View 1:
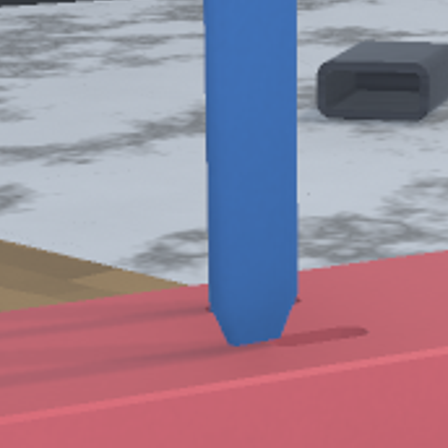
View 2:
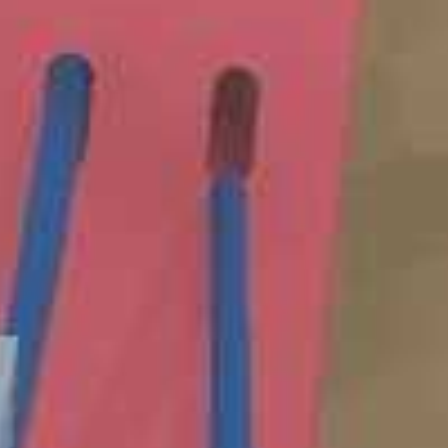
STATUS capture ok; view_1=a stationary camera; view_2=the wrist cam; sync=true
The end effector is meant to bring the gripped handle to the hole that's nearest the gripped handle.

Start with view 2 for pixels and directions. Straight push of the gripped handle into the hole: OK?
Not yet. Turn the gripped handle 6° clockwise, as seen from its tail end. Move the gripped handle 6.9 mm toward the viewer. Then guide it straight in.

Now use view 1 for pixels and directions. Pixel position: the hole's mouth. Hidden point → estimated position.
(318, 336)

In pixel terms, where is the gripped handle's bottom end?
(254, 340)

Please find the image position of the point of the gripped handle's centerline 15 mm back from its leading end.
(252, 179)

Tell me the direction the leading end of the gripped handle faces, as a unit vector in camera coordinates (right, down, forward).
[0.02, 0.93, 0.37]

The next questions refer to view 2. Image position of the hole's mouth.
(232, 127)

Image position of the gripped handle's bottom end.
(228, 209)

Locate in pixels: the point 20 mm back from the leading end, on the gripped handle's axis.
(229, 297)

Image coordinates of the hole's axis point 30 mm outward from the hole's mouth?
(235, 254)

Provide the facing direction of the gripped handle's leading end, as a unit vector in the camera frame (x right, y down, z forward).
[-0.03, -0.31, 0.95]

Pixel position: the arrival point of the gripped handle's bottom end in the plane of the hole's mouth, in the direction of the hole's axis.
(228, 206)

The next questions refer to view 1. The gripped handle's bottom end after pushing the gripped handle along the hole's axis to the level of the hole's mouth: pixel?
(254, 346)

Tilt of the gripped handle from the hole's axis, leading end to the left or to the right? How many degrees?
0°

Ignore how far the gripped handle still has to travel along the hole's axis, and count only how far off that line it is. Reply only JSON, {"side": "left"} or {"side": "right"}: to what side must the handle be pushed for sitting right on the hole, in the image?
{"side": "right"}

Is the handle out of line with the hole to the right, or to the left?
left
